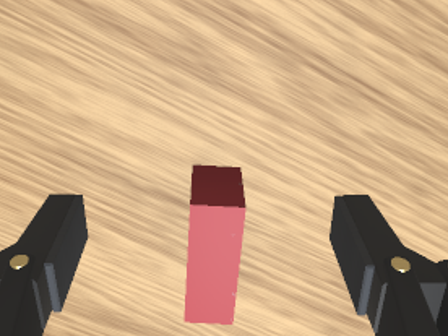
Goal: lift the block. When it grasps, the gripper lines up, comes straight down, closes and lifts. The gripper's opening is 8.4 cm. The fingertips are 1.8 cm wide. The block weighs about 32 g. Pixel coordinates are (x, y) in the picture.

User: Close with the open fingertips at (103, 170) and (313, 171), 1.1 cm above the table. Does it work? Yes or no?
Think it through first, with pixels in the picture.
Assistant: Way in: clear.
The fingers overlap it by 1.7 cm from their tips.
Width at the pads: 2.0 cm
Once gripped, the pads press on it head-on.
Weight: about 32 g
Center of mass: (212, 244), 2.9 cm horizontally from the middle of where it's gripped
The pads can hold that.
Answer: Yes
